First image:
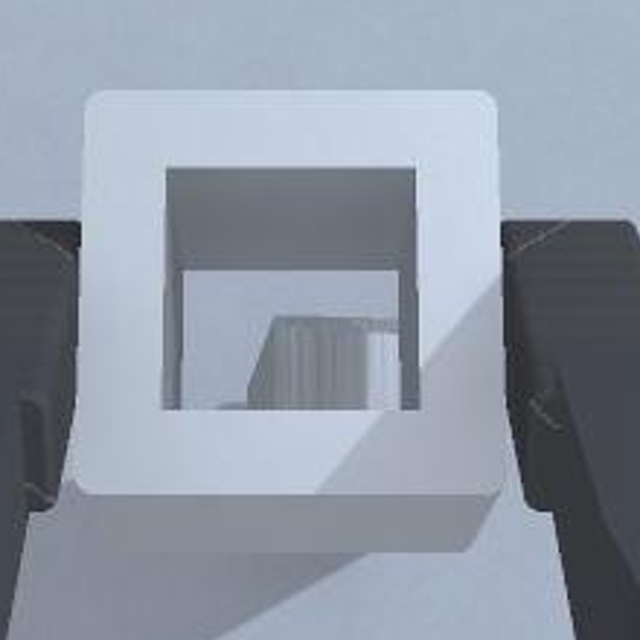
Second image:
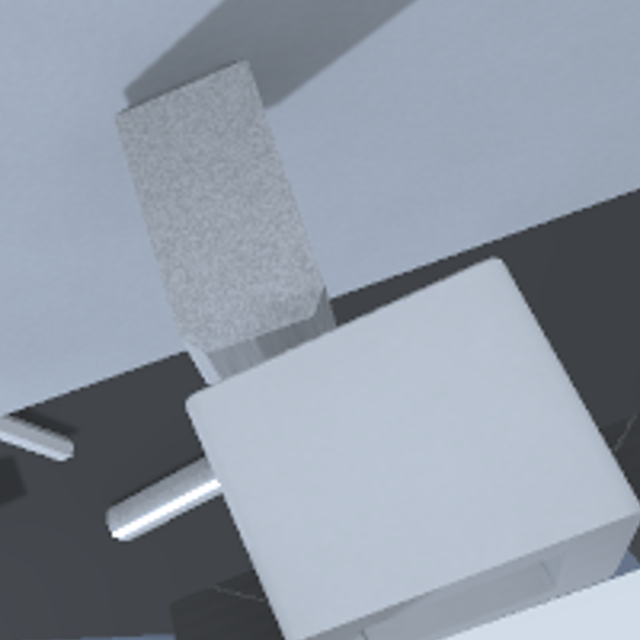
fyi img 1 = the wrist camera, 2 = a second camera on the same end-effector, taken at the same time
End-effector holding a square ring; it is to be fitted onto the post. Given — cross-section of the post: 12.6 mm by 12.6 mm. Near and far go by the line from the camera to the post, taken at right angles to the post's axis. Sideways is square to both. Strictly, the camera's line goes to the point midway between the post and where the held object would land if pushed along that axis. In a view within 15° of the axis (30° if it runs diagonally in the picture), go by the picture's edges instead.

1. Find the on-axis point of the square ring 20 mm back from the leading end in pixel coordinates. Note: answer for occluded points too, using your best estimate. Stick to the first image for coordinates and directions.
(290, 294)

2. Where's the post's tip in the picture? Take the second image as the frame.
(267, 353)

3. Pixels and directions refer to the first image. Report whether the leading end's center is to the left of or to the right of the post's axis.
left

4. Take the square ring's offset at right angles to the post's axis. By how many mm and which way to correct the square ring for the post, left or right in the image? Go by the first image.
5.2 mm right

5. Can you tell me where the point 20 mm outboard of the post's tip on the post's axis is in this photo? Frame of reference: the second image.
(334, 563)

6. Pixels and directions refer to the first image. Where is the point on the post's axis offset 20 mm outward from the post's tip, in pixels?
(406, 320)

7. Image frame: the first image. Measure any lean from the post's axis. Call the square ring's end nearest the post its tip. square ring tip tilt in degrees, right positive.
6

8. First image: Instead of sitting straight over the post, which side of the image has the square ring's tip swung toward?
Right

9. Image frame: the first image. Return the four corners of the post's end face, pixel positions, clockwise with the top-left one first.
(299, 331), (423, 334), (425, 457), (299, 454)

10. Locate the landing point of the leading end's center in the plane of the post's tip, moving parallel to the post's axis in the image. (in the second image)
(332, 331)

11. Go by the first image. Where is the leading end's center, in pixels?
(290, 374)

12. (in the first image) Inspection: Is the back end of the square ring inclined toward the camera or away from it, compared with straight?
The back end is inclined 3° toward the camera.

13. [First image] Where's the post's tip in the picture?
(362, 393)

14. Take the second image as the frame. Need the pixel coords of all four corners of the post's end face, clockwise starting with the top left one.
(206, 354), (313, 316), (325, 353), (225, 387)

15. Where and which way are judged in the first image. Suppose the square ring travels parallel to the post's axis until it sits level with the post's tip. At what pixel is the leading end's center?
(283, 390)

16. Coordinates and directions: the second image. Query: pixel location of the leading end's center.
(349, 380)

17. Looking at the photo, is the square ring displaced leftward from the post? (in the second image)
No

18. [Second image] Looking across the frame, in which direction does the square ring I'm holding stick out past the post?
To the right.
